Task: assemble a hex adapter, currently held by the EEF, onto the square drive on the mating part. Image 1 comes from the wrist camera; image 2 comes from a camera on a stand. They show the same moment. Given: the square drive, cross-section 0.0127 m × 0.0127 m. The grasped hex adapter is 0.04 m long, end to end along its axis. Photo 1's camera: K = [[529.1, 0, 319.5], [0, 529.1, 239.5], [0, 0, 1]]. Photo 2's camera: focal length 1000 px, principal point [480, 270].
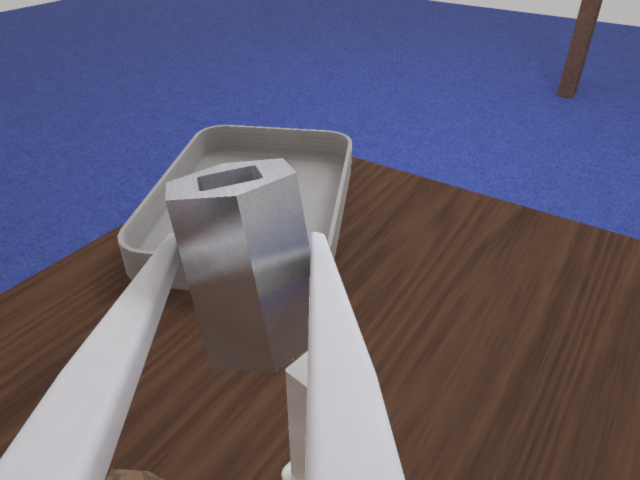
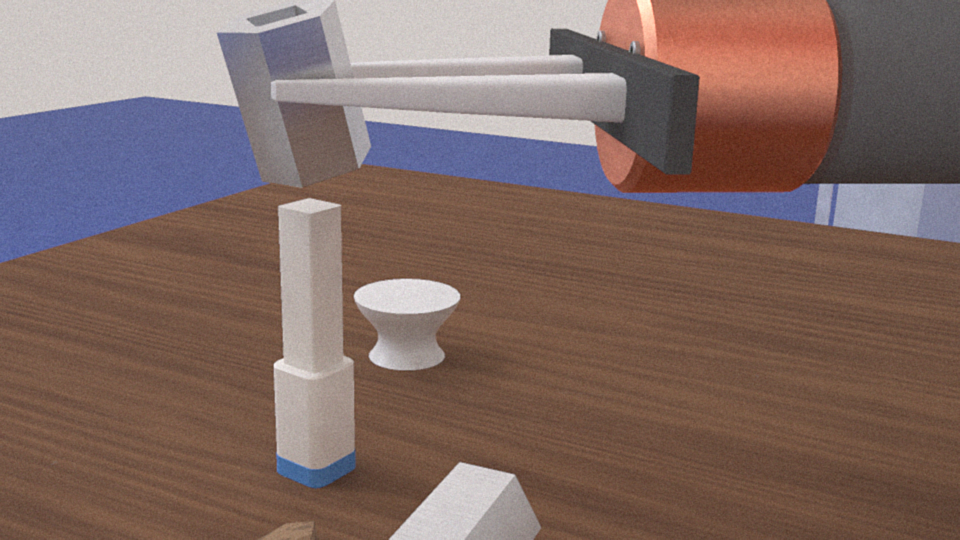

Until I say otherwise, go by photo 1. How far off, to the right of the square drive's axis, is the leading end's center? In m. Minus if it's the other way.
-0.013
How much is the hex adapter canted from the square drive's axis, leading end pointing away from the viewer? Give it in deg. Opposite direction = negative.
-14
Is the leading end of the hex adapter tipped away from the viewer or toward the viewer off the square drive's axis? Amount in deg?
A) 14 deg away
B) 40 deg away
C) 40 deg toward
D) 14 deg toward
D
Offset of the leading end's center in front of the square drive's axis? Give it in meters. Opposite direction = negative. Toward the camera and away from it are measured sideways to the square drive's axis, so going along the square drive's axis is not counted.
0.002
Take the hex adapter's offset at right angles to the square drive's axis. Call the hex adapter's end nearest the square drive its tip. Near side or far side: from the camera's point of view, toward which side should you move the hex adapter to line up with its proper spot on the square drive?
Far side
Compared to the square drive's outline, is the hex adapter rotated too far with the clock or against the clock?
with
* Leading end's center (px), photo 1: [264, 337]
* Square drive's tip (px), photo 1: [318, 368]
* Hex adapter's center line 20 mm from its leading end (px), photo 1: [247, 261]
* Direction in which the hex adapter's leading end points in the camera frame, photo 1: [0.15, 0.92, 0.37]
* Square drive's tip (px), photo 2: [309, 205]
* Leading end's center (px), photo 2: [317, 164]
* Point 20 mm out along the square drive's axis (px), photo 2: [307, 134]
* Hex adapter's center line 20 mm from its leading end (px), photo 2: [297, 92]
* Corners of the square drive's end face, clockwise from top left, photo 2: [276, 206], [309, 198], [342, 205], [310, 213]
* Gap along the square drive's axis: 0.014 m
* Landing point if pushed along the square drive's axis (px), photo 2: [318, 217]
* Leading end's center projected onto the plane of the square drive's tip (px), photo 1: [267, 377]
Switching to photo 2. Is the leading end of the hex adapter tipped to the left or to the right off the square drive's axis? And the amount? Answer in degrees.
13 deg right
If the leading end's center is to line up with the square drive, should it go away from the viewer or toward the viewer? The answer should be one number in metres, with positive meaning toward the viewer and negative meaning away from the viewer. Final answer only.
-0.013
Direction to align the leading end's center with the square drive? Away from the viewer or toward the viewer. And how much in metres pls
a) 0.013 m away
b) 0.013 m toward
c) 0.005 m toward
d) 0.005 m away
a
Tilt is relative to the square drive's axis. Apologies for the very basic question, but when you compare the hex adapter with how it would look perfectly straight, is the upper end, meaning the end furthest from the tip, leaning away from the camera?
No
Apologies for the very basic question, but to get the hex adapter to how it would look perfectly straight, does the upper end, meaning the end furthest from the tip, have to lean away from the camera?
Yes
